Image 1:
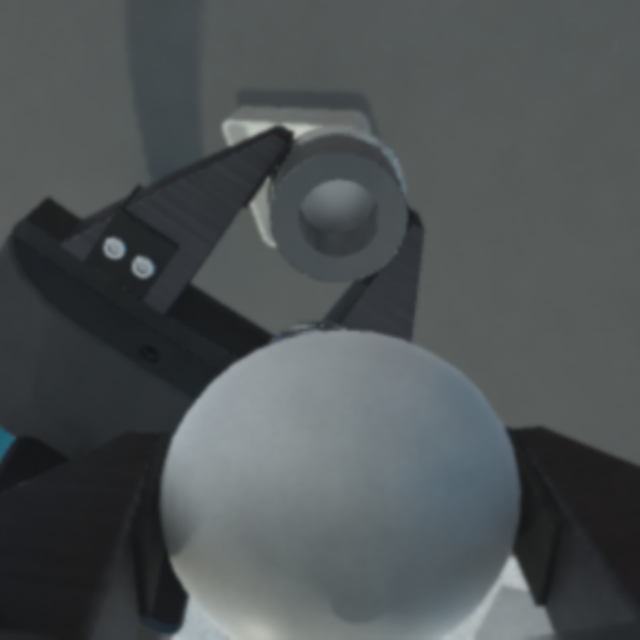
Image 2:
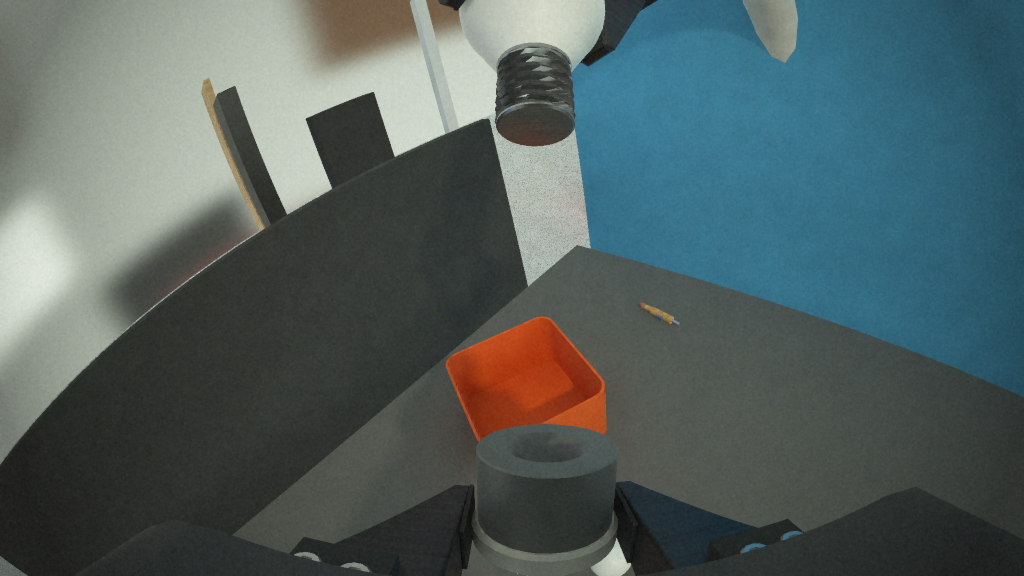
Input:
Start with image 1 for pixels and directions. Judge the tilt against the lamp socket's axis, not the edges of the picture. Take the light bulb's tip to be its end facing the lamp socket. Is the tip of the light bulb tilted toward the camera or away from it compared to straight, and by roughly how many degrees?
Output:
Away from the camera, 6°

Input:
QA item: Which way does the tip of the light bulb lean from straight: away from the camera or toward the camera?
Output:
The tip leans 6° away from the camera.

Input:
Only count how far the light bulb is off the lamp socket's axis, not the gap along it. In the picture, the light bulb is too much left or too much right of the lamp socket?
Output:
Too much left

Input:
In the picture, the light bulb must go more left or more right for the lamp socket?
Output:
More right

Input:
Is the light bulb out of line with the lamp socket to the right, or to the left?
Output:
left

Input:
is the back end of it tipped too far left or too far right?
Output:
right

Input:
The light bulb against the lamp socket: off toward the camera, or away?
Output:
away

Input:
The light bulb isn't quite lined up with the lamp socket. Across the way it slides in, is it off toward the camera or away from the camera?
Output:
away
